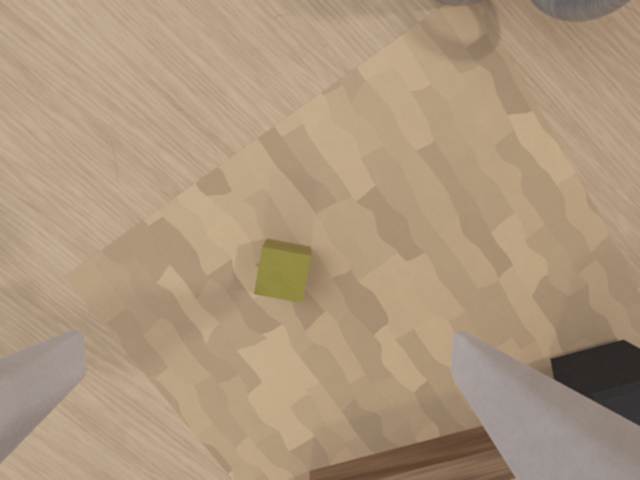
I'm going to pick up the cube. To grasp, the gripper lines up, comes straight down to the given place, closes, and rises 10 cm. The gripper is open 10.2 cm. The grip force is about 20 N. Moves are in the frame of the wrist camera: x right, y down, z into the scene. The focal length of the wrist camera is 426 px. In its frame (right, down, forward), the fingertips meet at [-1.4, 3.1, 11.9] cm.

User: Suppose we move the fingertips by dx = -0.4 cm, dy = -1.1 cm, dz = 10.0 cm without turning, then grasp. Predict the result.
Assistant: The fingers miss it, and close on air.

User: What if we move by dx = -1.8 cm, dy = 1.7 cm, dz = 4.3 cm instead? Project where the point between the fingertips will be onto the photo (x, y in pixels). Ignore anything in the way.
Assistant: [235, 368]

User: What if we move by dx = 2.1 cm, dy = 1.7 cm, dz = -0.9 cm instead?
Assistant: [349, 429]

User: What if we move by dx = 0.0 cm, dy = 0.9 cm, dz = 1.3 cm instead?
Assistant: [275, 371]

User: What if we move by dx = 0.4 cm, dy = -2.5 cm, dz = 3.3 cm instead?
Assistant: [292, 256]

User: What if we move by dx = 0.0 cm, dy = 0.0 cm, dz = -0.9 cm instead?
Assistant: [267, 361]

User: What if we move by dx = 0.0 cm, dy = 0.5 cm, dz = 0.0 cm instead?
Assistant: [271, 369]

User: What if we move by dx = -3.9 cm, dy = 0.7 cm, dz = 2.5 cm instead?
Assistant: [162, 354]

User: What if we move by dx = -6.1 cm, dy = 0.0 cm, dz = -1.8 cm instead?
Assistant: [6, 372]
